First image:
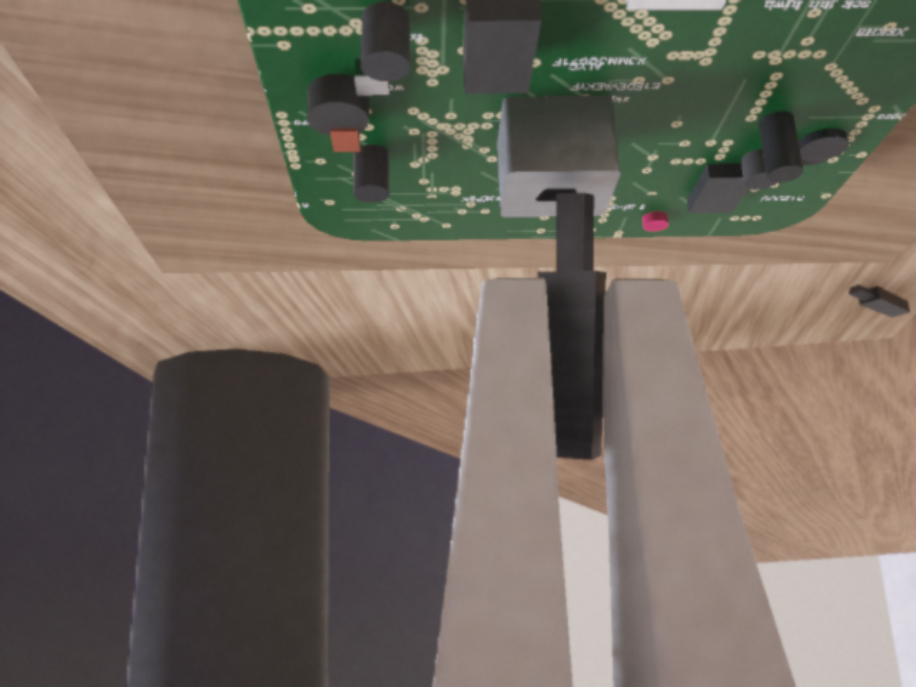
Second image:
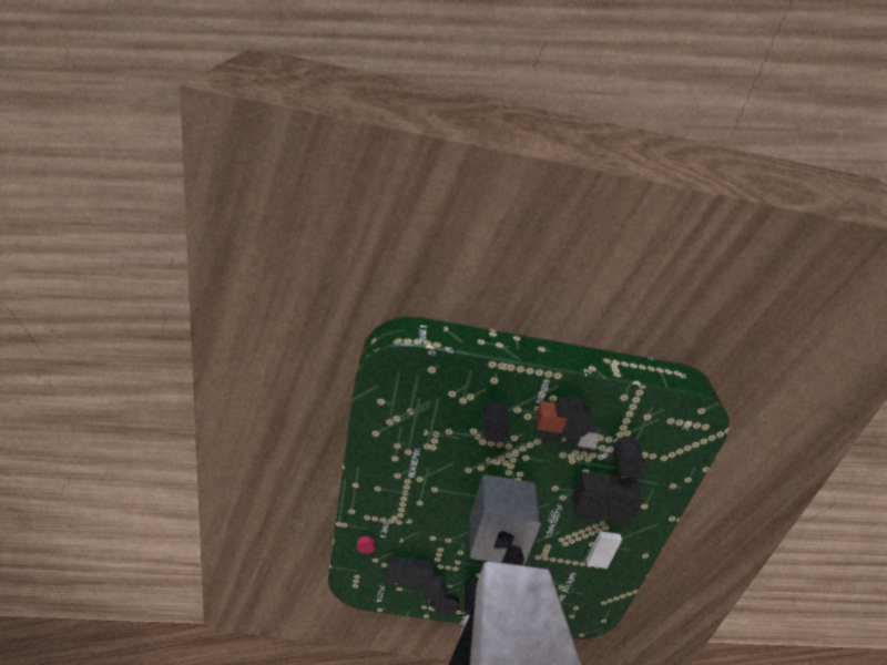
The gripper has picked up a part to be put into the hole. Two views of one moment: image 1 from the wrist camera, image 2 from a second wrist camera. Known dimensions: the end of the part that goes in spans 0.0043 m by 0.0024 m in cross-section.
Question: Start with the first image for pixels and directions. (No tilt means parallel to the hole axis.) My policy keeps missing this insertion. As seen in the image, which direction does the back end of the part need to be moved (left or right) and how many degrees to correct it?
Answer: Right, 4.9 degrees
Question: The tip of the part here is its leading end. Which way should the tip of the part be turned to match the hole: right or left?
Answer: Left
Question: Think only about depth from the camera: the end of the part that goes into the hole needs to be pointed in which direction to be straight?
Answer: Away from the camera
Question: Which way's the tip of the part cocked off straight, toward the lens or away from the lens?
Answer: Toward
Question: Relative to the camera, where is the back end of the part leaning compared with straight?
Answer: Away from the camera
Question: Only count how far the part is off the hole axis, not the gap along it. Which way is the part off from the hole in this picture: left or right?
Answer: right
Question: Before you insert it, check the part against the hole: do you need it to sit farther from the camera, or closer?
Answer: Farther
